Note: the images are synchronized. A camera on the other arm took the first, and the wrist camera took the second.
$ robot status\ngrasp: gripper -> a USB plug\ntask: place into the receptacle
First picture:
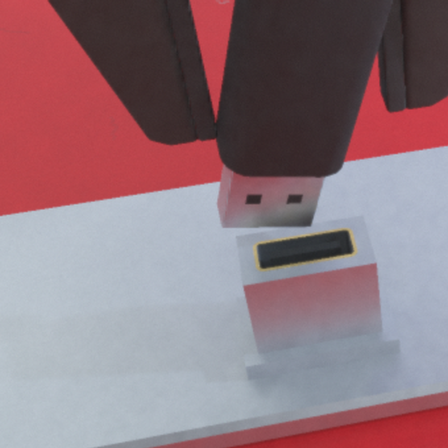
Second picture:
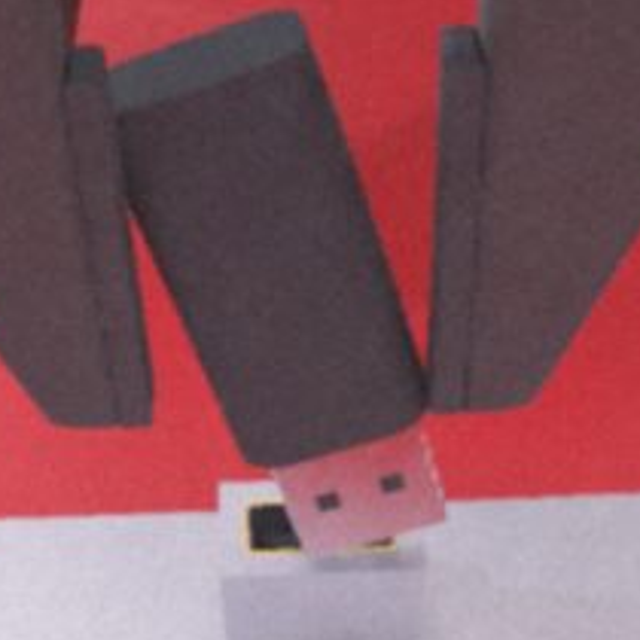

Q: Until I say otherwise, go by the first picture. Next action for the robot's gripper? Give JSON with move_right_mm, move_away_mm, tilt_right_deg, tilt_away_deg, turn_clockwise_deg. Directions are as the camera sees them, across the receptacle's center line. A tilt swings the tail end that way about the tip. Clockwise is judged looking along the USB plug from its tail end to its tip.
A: {"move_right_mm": 4.5, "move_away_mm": -3.2, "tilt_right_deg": -16, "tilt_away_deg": 11, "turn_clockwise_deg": 4}
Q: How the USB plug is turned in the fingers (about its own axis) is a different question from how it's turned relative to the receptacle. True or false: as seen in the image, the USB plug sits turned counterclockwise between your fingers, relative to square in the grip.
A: True
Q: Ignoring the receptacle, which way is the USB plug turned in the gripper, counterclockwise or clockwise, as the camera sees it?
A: It's turned counterclockwise in the gripper.
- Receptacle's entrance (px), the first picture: [305, 249]
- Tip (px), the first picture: [264, 215]
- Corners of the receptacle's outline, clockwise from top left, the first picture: [255, 244], [348, 229], [355, 253], [259, 269]
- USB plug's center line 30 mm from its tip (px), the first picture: [306, 30]
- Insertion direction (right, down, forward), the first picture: [0.03, 0.68, 0.73]
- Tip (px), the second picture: [375, 524]
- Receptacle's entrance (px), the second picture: [320, 525]
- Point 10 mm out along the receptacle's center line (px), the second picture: [319, 451]
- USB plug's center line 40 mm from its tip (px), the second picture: [210, 101]
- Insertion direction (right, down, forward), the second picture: [0.10, 0.65, 0.76]
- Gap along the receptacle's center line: 4.1 mm
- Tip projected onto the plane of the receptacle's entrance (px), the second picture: [374, 553]
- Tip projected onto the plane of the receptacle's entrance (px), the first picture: [268, 239]
